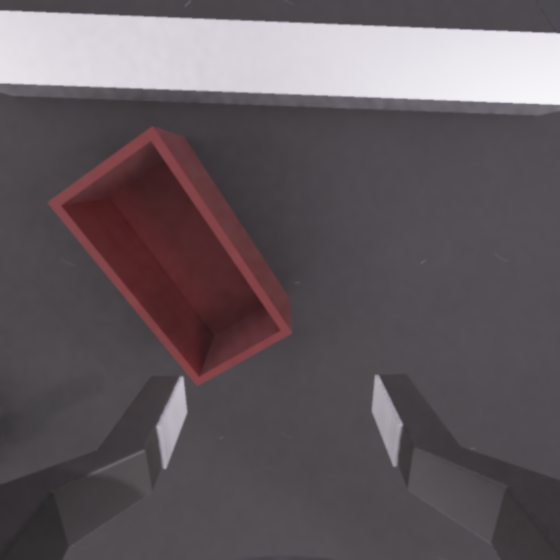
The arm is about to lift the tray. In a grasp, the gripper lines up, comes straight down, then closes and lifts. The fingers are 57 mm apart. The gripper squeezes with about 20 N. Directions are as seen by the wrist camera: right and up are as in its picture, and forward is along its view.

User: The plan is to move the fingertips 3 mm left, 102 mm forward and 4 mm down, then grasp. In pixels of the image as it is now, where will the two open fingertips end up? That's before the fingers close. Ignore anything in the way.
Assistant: (227, 344) and (322, 344)

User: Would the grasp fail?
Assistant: Yes.
